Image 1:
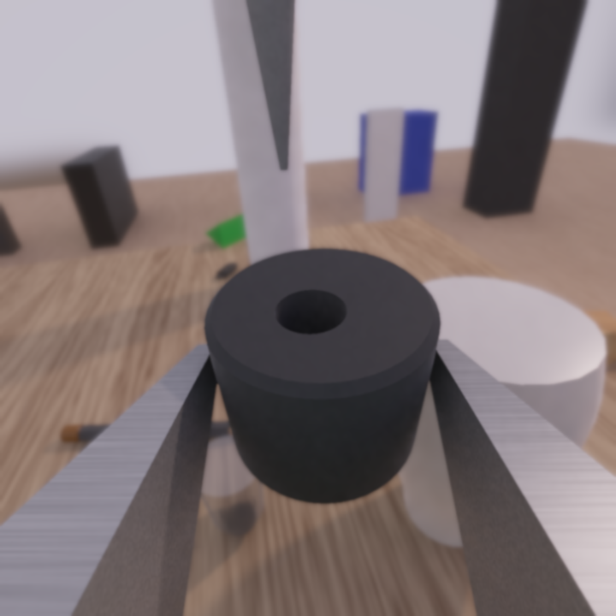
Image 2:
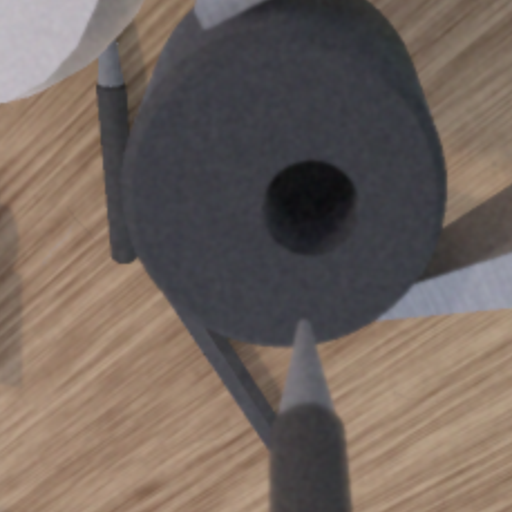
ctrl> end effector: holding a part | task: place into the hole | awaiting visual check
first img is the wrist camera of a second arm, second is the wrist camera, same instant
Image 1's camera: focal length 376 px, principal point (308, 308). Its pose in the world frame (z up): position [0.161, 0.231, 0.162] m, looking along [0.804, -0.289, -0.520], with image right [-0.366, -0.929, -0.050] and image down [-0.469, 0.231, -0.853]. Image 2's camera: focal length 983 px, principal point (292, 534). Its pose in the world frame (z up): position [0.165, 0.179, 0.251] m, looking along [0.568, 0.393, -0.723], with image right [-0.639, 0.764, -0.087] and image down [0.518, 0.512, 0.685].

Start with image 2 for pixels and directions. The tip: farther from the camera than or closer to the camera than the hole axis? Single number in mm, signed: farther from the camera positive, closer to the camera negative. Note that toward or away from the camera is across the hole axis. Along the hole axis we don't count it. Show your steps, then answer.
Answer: Image 2: tip at (304, 324), hole at (311, 209)
Image 1: tip at (284, 169), hole at (310, 310)
Let g be the gap along the axis, d the offset away from image 2's camera, and s the offset to the right in image 2
s ≈ -1.4 mm
In image 2 it looks 12.8 mm out along the axis: 0.37 g + 0.93 d + 0.01 s = 12.8
In image 1 it looks 21.0 mm out along the axis: 0.79 g + 0.28 d - 0.55 s = 21.0
Solving: g = 24.1 mm, d = 4.2 mm
Final answer: +4.2
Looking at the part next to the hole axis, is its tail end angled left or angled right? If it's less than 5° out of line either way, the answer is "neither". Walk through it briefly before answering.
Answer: Tip at (304, 324)
30 mm back along its center line: (309, 477)
If it were straight, that would be at (307, 477)
The difference has a component of 1.5 px right
At about 10.65 px/mm, that's 1.5 / 10.65 = 0.1 mm
Its tail end leans asin(0.1 / 30) = 0° that way
Final answer: neither
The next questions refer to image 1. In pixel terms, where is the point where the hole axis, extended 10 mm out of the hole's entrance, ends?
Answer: (308, 262)
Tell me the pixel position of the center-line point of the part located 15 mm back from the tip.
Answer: (274, 46)
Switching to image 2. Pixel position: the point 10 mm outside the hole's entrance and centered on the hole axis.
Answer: (312, 240)
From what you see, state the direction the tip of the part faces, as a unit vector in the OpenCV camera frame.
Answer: [-0.01, -0.64, 0.77]
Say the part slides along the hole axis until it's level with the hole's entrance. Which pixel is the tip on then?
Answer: (301, 239)
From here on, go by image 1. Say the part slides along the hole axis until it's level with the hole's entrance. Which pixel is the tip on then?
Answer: (294, 301)
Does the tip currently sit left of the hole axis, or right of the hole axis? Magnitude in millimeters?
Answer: left, 2.9 mm
